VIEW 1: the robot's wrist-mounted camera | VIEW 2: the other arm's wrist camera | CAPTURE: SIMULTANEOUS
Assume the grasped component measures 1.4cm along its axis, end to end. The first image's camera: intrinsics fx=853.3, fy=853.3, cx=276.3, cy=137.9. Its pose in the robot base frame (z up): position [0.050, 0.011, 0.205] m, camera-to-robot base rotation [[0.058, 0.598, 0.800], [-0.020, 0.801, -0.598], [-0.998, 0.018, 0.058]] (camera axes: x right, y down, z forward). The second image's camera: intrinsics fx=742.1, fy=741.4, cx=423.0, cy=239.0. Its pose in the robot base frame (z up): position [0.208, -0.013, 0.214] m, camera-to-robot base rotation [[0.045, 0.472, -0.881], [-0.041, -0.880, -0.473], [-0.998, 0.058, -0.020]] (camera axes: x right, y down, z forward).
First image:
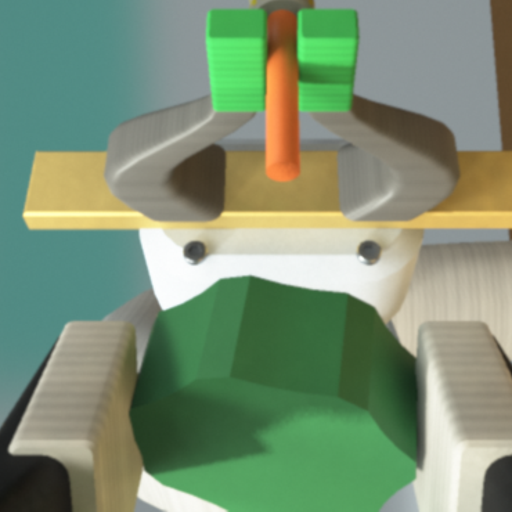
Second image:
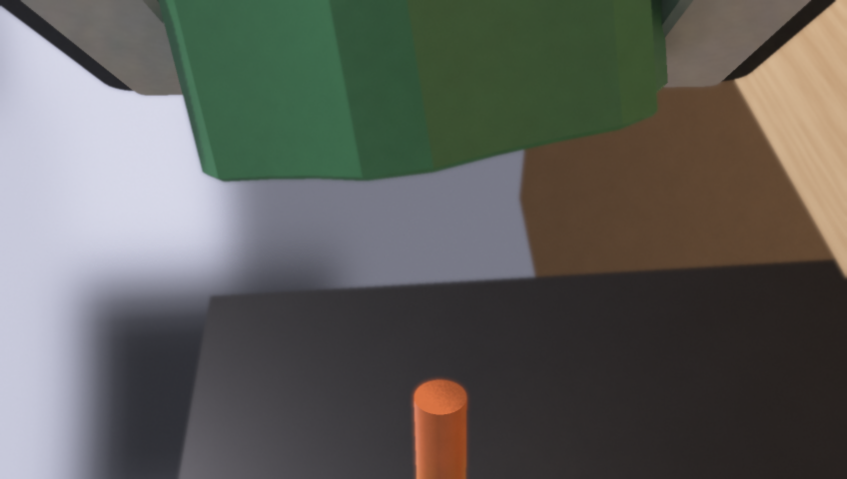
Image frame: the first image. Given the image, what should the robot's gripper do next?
Swing the grasped component's back end 8.0 deg right and 10.5 deg farther from the camera, pivoting on its leading end. Shift the grasped component 1.9 mm closer to the camera. Then guide it straight on.
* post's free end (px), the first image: [283, 171]
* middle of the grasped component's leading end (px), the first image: [283, 358]
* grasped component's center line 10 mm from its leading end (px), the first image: [272, 429]
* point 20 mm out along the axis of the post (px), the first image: [283, 295]
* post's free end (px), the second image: [440, 396]
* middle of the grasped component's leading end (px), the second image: [435, 122]
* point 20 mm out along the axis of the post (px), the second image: [437, 207]
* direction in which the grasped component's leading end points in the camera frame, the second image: [0.16, 0.94, 0.30]
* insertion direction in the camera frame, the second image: [0.02, 0.88, 0.47]
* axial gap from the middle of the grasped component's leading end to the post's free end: 28.0 mm
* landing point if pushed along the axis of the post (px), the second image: [439, 410]
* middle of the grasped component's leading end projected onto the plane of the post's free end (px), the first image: [282, 178]
